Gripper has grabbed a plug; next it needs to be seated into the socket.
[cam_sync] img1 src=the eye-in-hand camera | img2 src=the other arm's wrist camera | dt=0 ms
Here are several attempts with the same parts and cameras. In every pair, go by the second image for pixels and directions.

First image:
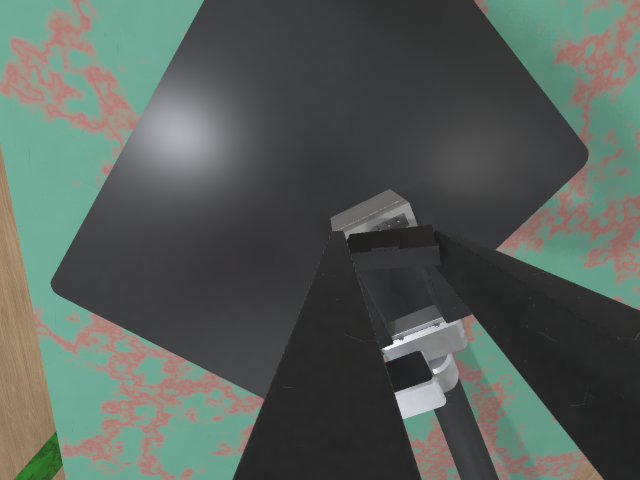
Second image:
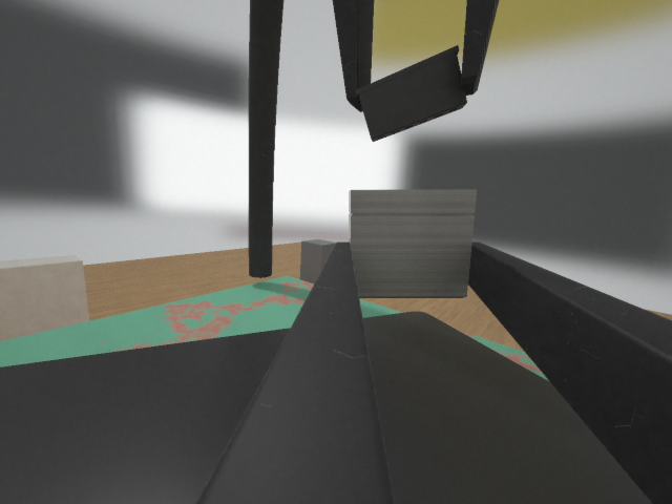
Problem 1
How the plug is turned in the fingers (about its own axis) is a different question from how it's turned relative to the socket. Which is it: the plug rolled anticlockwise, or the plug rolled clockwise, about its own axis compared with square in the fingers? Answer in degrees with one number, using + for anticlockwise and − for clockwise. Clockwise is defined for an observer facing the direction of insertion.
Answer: +15
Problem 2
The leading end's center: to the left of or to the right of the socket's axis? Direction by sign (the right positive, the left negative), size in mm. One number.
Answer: +2.1
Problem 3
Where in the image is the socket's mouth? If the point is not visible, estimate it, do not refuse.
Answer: (407, 190)
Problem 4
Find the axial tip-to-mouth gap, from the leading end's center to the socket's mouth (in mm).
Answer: 27.4

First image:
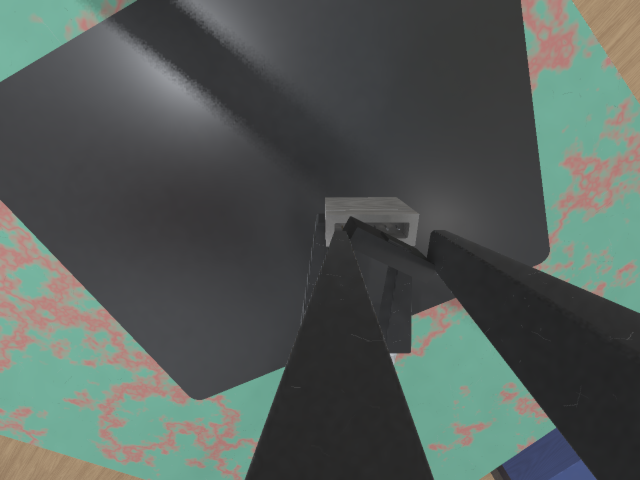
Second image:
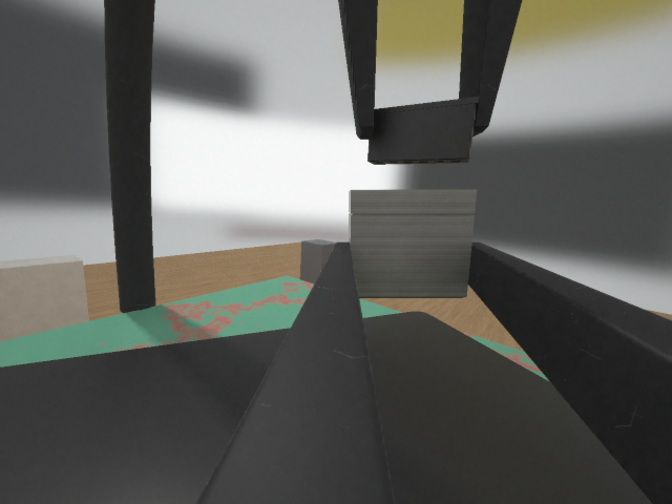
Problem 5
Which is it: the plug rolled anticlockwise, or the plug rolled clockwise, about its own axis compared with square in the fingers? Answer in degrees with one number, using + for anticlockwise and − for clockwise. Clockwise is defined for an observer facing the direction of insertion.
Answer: -28
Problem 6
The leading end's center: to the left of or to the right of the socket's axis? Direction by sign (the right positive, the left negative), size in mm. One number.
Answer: +2.5
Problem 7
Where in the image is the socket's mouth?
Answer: (407, 190)
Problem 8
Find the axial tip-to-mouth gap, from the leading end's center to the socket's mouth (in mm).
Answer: 11.0

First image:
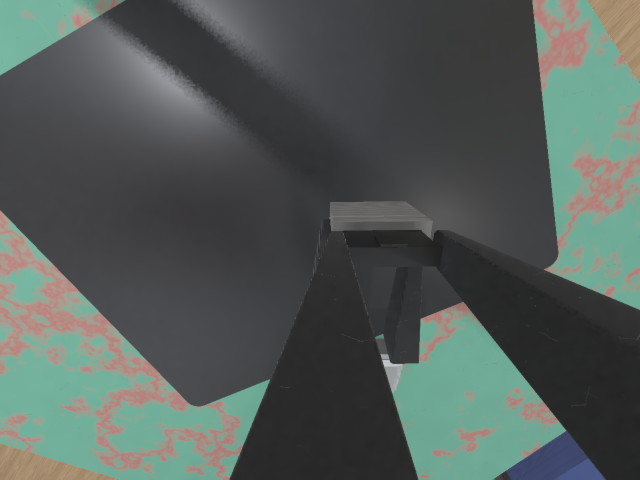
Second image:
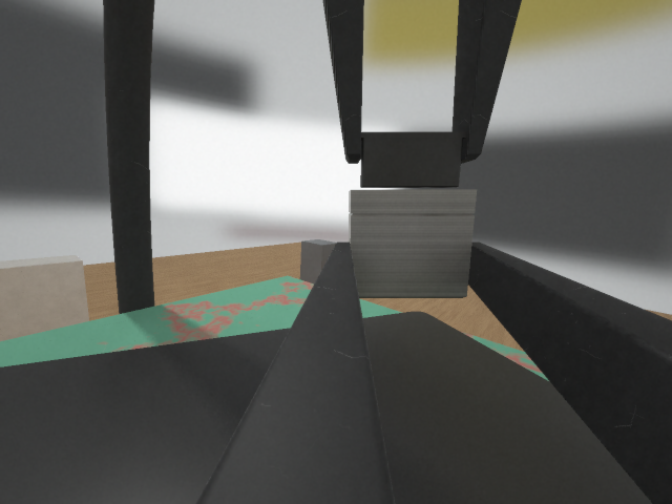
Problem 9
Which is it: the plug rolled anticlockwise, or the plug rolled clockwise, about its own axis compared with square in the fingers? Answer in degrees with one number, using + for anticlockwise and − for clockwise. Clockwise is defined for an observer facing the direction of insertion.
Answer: 0
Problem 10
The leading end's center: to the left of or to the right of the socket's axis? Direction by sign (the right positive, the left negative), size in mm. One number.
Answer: 0.0
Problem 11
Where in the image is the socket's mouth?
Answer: (407, 190)
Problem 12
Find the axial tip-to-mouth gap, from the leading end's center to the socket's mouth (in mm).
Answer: 1.1

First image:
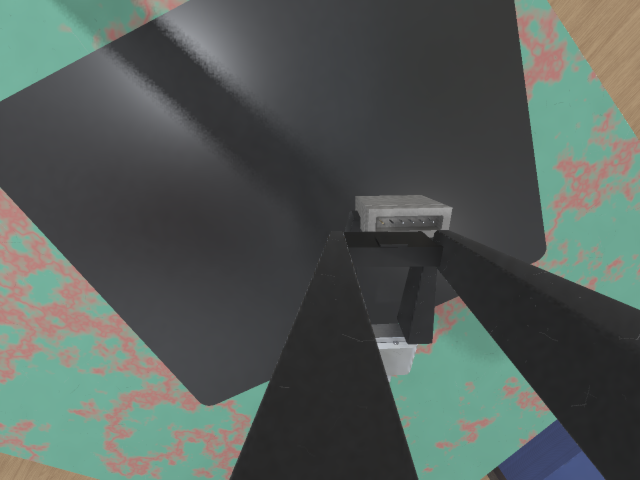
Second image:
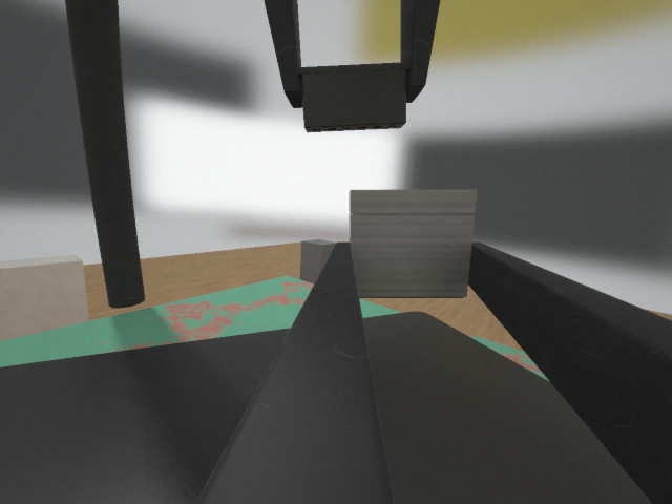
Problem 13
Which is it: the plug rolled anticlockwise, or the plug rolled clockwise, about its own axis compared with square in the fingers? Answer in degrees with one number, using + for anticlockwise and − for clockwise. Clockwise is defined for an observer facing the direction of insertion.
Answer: 0
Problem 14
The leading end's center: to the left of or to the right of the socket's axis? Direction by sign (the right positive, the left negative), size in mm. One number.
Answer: -22.1
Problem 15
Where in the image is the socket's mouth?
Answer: (407, 190)
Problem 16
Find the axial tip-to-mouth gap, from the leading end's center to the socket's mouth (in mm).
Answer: 23.9

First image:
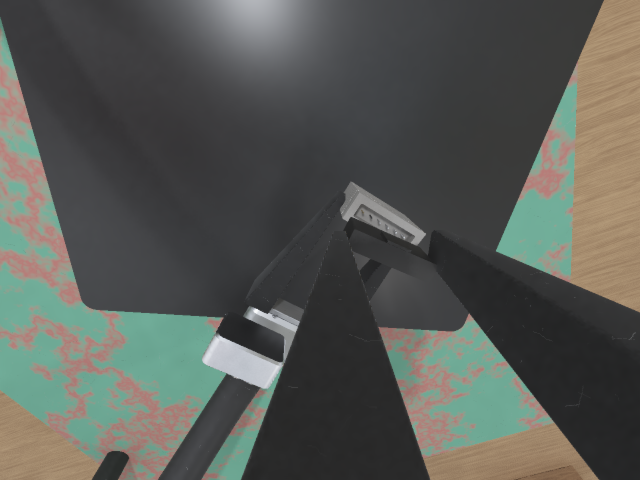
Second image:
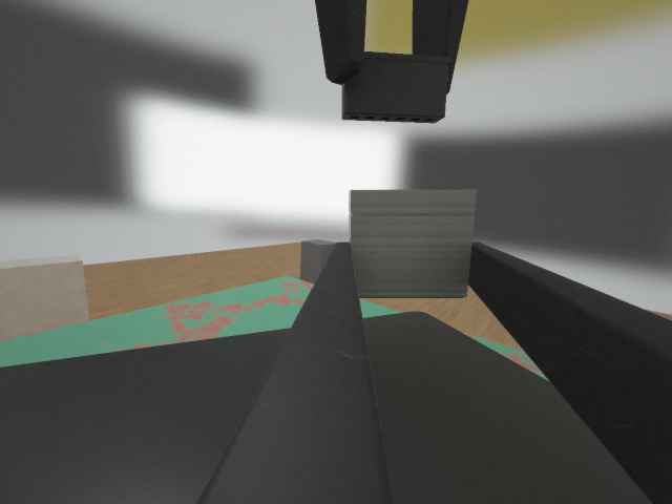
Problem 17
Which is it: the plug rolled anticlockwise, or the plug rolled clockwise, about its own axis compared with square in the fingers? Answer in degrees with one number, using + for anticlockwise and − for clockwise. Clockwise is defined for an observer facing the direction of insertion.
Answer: -25
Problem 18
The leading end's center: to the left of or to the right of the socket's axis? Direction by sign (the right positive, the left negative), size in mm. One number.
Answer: -7.1
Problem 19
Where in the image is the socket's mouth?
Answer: (407, 190)
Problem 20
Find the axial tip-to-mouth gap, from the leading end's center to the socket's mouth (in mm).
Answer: 27.0

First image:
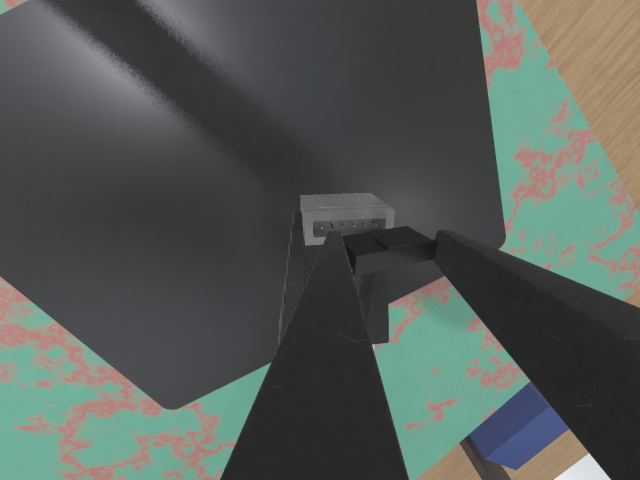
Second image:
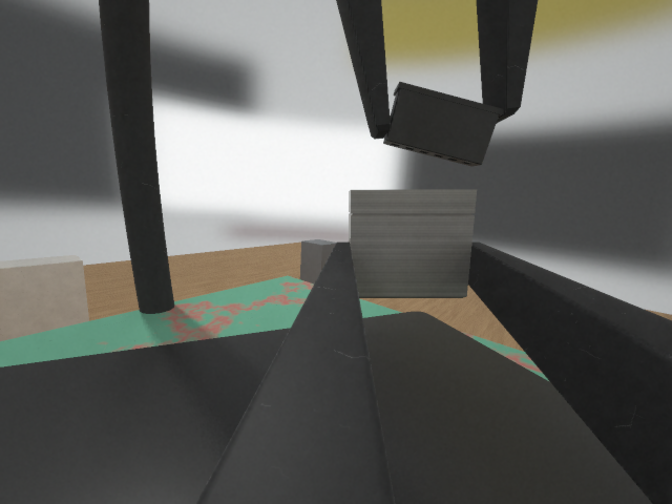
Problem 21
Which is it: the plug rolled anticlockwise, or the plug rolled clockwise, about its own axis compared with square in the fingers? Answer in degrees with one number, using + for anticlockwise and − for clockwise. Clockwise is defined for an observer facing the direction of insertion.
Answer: -1
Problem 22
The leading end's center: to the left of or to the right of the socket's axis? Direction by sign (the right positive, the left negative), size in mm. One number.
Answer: +8.3
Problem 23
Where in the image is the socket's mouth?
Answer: (407, 190)
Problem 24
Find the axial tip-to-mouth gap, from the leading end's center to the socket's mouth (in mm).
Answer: 14.1
